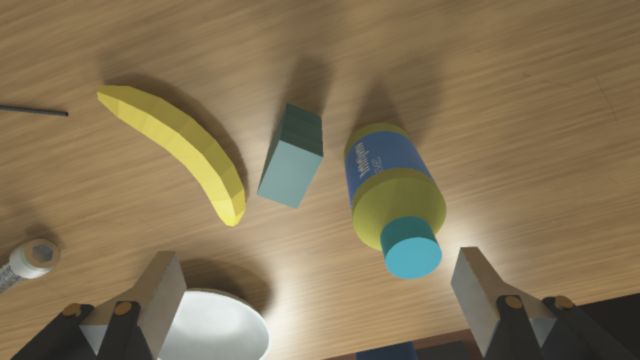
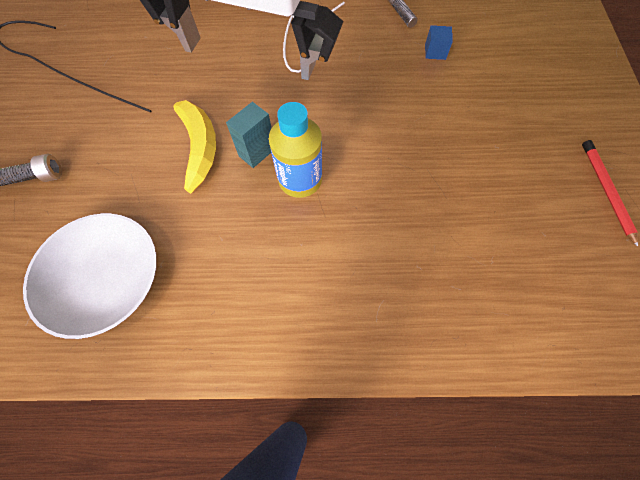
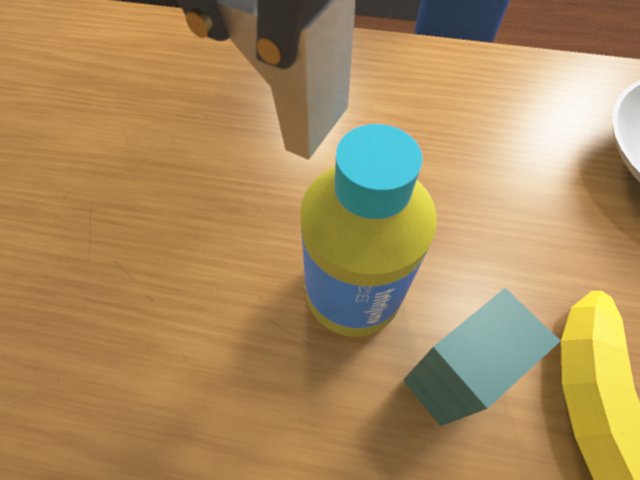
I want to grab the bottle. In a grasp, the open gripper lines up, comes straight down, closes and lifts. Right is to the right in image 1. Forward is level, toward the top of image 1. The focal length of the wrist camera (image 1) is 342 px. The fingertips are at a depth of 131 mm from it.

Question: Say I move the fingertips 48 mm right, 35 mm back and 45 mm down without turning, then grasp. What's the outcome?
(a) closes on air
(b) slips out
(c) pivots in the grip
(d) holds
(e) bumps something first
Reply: d

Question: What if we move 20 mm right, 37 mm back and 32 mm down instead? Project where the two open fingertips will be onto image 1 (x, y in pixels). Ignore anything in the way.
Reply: (255, 274) and (456, 271)

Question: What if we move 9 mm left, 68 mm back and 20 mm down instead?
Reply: (203, 332) and (399, 328)

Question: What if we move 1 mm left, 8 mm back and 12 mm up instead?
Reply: (173, 312) and (460, 307)

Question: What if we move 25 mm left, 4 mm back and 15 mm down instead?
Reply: (135, 251) and (381, 248)

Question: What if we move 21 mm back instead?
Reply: (191, 305) and (444, 301)

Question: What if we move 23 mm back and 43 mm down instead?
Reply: (217, 239) and (417, 236)
